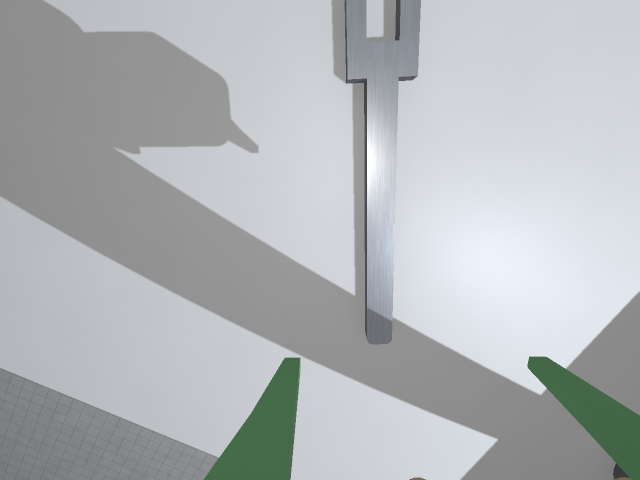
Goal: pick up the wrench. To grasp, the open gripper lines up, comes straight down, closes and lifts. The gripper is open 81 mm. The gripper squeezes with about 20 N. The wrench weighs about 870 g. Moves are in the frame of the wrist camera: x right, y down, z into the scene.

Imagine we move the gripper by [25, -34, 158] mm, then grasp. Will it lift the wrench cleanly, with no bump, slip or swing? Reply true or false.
false

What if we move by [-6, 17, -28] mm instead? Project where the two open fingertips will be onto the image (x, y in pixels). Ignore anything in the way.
[269, 471] and [581, 471]

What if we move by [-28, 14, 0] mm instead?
[222, 400] and [449, 400]

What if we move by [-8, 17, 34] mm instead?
[288, 369] and [460, 369]

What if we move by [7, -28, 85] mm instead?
[320, 264] and [446, 263]
